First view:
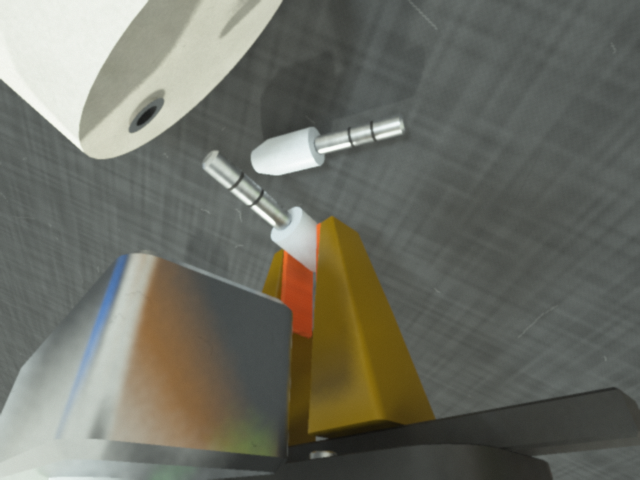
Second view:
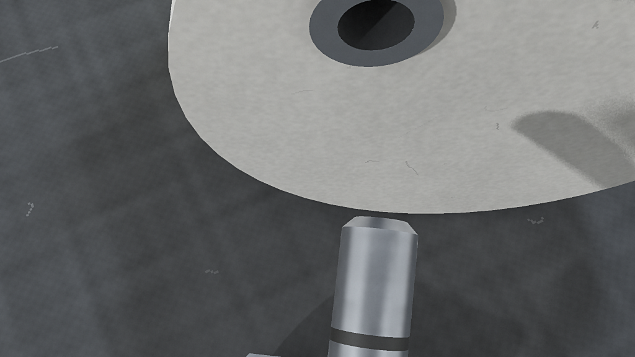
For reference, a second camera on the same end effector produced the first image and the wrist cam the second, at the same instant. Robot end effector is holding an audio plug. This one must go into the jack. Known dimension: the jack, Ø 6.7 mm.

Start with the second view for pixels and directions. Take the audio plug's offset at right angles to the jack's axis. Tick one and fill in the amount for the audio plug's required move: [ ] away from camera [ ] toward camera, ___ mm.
Toward camera, 5.0 mm
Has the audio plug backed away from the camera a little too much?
Yes
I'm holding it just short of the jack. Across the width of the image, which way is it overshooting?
To the left.
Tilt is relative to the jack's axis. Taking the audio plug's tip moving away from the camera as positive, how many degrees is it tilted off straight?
-15°
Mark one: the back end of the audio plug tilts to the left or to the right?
left
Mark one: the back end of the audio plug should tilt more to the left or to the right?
right
